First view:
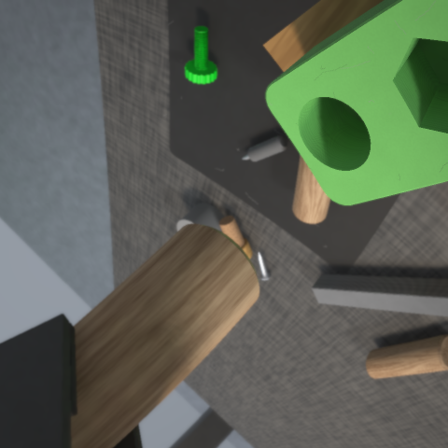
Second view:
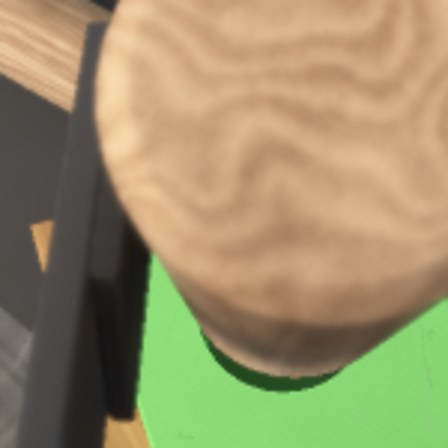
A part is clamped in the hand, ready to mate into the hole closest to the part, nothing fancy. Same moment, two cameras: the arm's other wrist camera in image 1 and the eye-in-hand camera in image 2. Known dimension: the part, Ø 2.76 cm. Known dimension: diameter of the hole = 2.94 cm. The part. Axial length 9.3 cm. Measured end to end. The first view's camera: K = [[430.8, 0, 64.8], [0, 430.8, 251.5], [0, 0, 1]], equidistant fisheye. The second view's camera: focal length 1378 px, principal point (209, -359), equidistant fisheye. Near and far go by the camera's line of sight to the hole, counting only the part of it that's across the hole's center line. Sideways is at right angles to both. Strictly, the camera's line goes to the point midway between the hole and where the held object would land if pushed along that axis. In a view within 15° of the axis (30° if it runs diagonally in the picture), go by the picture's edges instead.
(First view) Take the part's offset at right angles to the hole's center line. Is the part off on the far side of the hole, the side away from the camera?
No
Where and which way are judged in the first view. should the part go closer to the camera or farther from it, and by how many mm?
farther from the camera, 0.8 mm
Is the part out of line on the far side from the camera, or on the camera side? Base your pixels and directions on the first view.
On the camera side, 0.8 mm.
